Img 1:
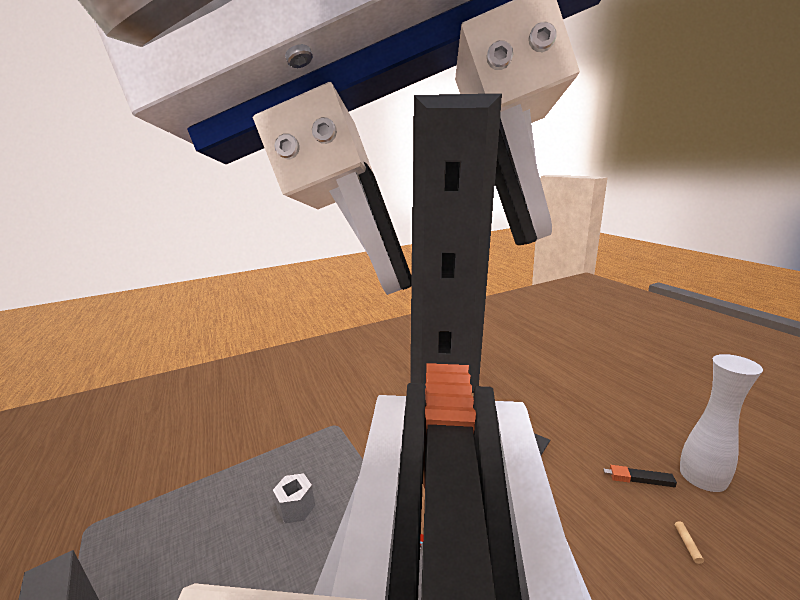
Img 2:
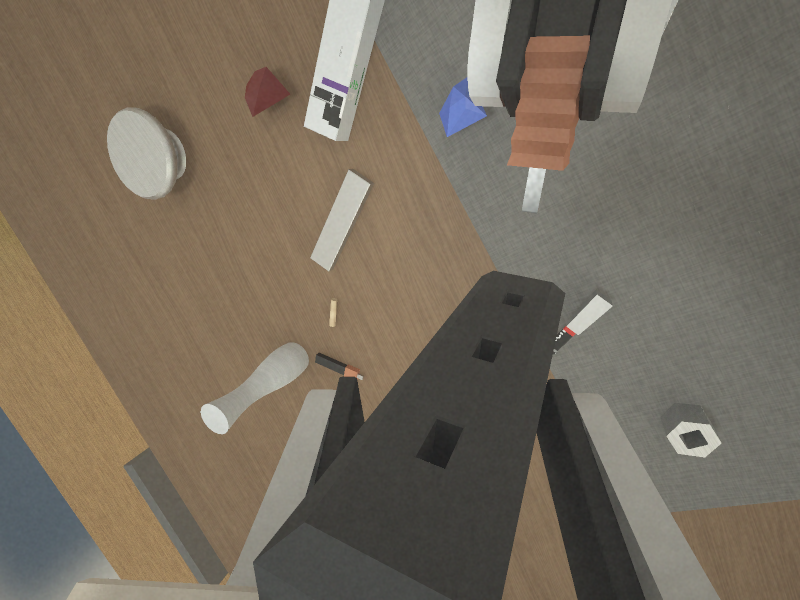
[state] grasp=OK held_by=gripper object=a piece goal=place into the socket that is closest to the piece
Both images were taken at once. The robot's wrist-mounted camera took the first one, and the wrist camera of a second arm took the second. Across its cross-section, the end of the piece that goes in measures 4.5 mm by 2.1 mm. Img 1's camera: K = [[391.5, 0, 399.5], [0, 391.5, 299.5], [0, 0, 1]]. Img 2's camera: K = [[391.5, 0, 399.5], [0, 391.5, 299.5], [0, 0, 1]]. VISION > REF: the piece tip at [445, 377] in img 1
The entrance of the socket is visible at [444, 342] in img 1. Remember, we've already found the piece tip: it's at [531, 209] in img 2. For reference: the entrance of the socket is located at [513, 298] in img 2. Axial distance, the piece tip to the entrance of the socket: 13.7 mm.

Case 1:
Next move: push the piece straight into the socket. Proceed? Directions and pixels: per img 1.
Yes. It's lined up and straight, so guide it straight in.

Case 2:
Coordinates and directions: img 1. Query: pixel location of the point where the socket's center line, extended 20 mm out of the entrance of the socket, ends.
[447, 397]

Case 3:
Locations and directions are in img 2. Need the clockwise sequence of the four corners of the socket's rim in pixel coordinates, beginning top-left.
[507, 291], [523, 294], [518, 306], [501, 302]

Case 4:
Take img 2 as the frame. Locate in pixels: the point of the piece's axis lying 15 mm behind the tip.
[555, 88]

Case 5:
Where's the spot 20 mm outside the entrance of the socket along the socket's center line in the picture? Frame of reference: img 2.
[539, 162]

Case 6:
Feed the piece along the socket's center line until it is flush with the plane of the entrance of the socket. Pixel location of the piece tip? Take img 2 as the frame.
[514, 298]

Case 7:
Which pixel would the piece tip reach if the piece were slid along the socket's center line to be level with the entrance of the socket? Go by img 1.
[444, 343]
